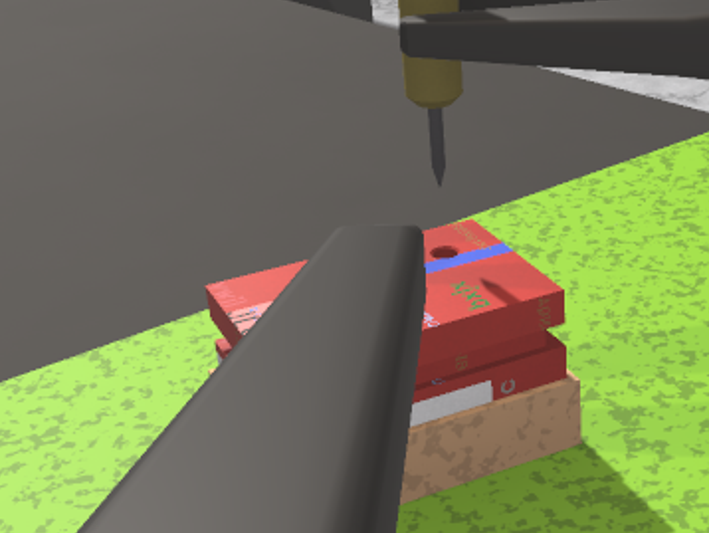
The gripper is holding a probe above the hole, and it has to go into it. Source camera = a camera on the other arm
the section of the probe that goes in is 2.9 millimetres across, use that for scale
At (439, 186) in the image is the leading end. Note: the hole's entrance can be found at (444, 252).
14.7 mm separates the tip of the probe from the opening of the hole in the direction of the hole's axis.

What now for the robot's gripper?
It's lined up and straight, so guide it straight in.
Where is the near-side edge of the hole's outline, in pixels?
(445, 257)
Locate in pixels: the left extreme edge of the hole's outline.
(432, 253)
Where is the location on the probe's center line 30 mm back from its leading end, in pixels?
(430, 41)
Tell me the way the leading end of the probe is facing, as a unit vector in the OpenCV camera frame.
[0.03, 0.88, 0.47]
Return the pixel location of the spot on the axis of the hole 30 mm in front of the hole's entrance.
(434, 114)
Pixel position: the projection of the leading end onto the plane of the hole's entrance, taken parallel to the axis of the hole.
(445, 252)
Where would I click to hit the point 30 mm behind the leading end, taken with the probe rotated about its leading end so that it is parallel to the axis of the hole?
(428, 41)
